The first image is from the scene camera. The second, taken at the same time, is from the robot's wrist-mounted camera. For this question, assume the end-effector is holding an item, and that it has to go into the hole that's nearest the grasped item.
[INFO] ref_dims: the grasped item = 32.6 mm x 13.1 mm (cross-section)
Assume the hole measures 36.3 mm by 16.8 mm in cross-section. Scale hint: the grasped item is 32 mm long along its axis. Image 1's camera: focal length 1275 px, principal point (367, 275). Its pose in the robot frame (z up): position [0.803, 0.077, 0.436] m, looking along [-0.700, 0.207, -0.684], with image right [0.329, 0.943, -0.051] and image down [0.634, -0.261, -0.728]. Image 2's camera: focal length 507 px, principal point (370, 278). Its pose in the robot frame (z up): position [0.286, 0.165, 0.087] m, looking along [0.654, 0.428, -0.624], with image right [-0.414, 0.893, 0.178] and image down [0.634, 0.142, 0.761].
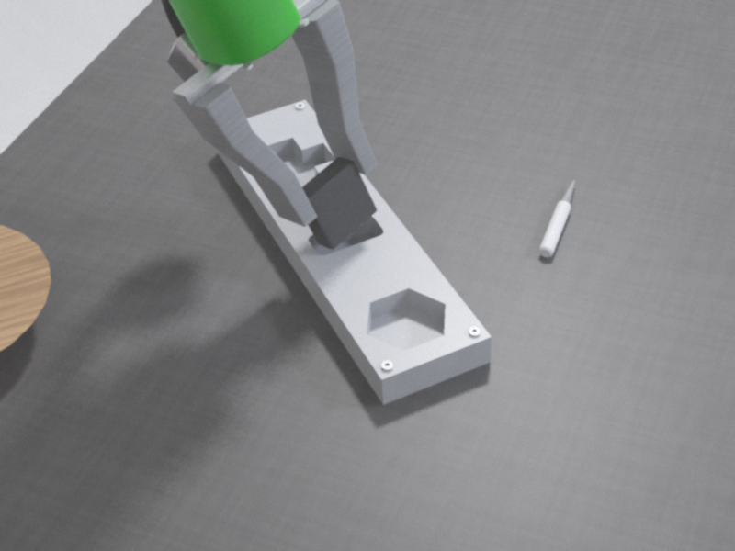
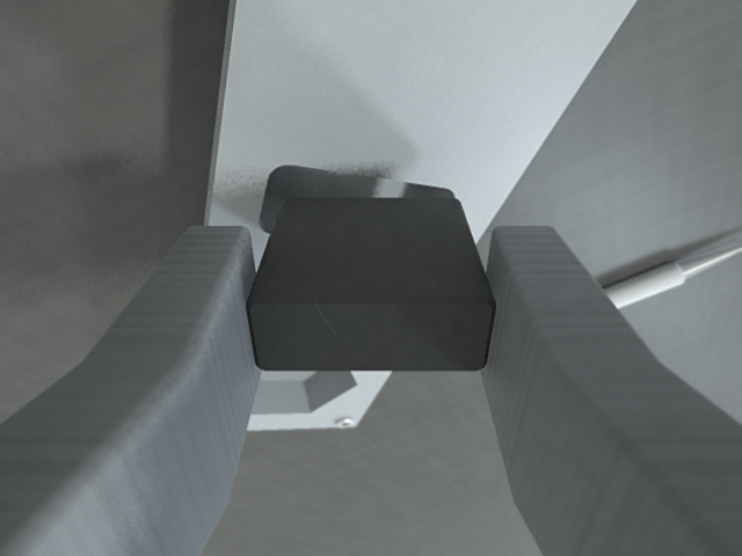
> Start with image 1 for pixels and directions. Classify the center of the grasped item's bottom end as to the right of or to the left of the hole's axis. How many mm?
1.3 mm right
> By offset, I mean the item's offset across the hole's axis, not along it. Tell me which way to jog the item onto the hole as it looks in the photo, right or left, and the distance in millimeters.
Left, 1.3 millimeters
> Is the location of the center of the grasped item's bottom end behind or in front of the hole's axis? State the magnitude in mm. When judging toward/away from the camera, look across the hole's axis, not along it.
0.7 mm behind
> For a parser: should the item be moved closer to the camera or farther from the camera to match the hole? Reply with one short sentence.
It should be moved closer to the camera.
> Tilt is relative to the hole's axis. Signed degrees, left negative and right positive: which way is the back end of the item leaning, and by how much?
-19°
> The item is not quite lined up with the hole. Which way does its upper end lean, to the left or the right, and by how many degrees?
To the left, 19°
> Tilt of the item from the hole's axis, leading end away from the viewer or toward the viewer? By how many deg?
7 deg toward
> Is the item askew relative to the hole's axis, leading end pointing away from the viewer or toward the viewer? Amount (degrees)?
7 deg toward
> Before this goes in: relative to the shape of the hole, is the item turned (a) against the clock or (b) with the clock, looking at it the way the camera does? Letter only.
a
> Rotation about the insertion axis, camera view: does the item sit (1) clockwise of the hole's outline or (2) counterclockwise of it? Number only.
2
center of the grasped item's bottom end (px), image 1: (348, 227)
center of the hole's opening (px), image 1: (346, 235)
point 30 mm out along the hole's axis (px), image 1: (342, 188)
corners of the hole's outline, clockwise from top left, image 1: (306, 237), (371, 214), (386, 233), (319, 257)
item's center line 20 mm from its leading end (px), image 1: (332, 196)
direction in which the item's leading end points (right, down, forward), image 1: [0.38, 0.74, 0.56]
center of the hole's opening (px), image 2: (359, 211)
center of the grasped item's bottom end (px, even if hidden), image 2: (371, 228)
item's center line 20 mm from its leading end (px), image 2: (371, 289)
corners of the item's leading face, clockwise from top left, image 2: (284, 199), (457, 199), (452, 255), (289, 255)
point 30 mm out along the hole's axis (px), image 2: (391, 344)
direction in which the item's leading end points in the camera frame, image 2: [0.00, -0.55, 0.83]
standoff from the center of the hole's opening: 4.5 mm
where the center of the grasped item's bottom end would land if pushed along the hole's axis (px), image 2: (366, 212)
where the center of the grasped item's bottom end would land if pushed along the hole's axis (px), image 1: (348, 234)
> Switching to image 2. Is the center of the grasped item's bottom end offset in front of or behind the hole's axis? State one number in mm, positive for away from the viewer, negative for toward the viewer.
0.6
